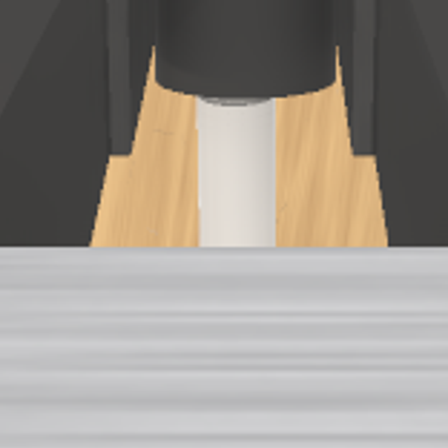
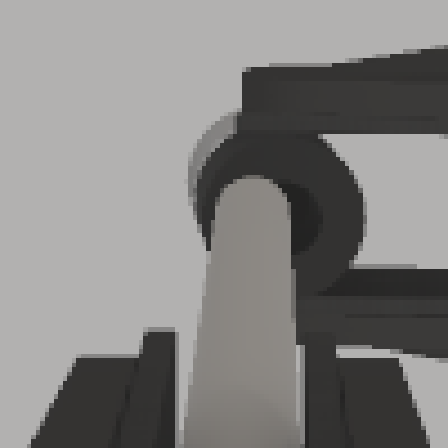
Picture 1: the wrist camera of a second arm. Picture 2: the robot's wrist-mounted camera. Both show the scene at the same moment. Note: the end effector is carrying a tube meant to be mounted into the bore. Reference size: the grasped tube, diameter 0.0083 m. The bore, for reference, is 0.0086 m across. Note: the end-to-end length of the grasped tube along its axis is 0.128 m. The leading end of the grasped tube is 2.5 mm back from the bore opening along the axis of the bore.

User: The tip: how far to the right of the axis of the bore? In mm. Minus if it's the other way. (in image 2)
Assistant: -3.8
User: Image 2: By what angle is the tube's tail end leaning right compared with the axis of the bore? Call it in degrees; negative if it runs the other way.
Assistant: -5
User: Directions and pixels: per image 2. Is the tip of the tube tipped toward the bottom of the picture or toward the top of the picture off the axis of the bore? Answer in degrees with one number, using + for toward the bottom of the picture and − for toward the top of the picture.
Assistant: 0
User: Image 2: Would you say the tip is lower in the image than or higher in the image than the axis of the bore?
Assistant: Higher
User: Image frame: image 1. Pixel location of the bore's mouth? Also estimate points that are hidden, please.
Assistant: [245, 78]
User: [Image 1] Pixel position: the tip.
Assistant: [235, 93]
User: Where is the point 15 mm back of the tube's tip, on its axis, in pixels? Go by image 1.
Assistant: [237, 225]
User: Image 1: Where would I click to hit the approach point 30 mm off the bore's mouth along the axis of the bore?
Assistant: [246, 356]
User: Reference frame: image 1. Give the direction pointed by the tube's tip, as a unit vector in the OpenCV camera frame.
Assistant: [-0.01, -0.98, -0.21]
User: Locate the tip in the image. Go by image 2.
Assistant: [252, 214]
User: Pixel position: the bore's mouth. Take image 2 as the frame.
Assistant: [284, 219]
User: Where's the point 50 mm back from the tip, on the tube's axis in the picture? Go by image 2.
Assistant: [247, 308]
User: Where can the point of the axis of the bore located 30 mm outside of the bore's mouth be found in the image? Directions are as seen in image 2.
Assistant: [312, 269]
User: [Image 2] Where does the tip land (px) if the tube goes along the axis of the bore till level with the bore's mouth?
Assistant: [250, 210]
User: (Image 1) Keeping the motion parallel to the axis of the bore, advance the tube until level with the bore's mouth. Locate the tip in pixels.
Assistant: [235, 70]
